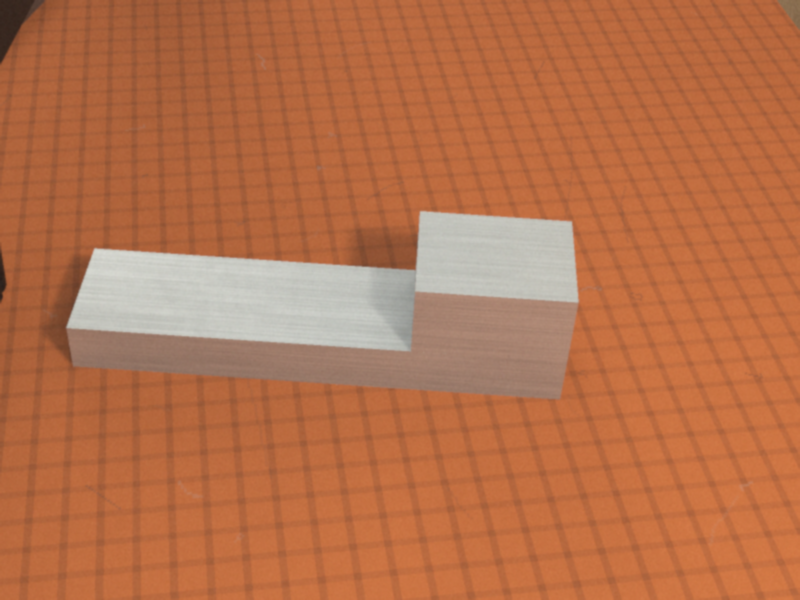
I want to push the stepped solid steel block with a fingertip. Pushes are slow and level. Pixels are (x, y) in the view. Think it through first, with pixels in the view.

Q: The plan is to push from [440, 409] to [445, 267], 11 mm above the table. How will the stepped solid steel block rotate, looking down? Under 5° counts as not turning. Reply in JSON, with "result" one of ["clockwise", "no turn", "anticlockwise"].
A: Center of mass: [374, 311]
Looking along the push, its line passes 22 mm right of the center of mass.
Pushing on the right turns it counterclockwise.
Answer: {"result": "anticlockwise"}
